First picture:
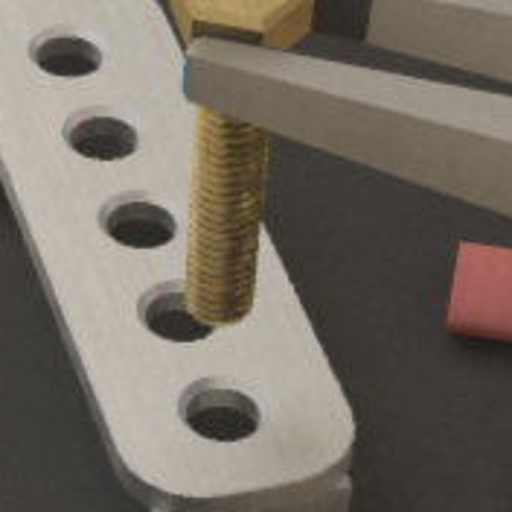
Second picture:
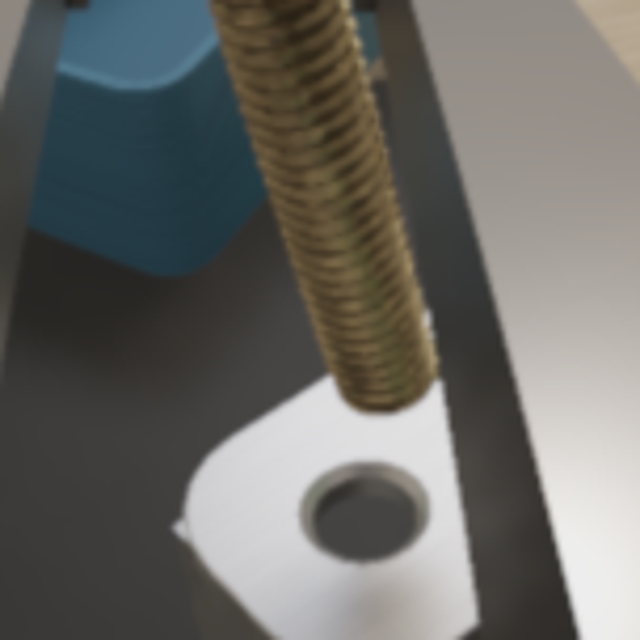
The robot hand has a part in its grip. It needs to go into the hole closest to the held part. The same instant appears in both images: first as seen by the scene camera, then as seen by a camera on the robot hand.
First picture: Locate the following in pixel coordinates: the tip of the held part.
x=219, y=301

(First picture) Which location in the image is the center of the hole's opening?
x=223, y=408

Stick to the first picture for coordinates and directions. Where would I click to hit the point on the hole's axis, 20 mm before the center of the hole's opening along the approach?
x=232, y=323

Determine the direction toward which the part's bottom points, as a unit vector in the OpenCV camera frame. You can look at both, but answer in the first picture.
[0.05, 0.56, 0.83]

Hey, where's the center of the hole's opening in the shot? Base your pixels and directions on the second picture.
x=364, y=510

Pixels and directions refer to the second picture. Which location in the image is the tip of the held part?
x=387, y=379

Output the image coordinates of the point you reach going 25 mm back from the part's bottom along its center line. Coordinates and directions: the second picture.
x=343, y=228

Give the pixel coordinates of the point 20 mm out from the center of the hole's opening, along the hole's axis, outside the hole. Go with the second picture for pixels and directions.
x=360, y=411

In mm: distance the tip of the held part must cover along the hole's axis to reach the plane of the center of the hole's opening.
20.9 mm

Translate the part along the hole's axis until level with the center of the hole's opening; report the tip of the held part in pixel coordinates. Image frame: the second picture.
x=389, y=484

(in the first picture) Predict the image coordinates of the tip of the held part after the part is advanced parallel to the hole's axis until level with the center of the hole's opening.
x=210, y=390

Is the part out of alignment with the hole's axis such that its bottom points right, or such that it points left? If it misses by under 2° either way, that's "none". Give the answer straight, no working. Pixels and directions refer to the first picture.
none

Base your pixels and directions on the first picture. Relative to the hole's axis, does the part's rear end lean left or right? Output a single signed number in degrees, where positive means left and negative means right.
1

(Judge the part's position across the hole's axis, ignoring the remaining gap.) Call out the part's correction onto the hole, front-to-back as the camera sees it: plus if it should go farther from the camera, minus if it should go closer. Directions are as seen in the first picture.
-4.1 mm

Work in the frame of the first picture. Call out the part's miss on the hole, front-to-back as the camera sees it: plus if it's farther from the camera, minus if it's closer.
+4.1 mm

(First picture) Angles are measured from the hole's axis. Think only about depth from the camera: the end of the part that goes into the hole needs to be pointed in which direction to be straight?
Toward the camera

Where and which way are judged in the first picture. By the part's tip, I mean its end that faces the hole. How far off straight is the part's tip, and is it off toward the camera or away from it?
9°, away from the camera
